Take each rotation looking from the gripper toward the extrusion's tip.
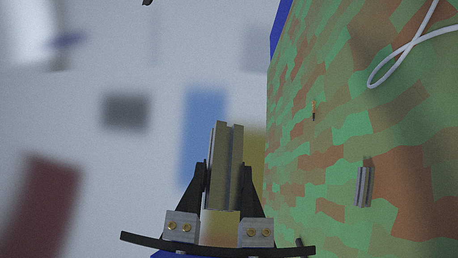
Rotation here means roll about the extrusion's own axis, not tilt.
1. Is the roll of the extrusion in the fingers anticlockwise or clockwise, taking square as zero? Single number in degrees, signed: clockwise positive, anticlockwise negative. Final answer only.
15
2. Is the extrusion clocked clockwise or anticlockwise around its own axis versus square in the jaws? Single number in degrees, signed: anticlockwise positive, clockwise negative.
-15
